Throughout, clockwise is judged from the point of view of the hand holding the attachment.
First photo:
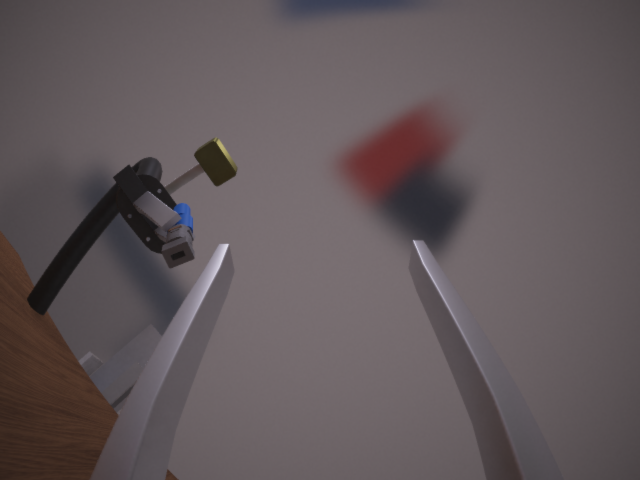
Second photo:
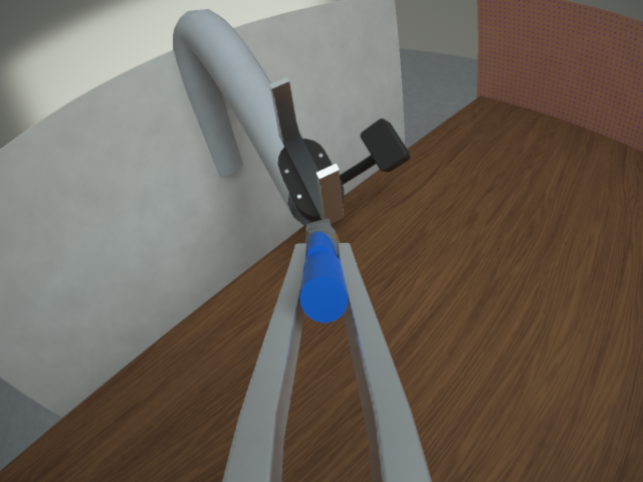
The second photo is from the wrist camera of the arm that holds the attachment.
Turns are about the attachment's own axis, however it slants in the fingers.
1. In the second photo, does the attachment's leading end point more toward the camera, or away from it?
away
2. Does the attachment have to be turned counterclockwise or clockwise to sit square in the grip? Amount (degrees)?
clockwise, 14 degrees
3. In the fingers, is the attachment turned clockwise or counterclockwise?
counterclockwise
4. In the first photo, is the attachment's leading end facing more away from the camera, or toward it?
toward
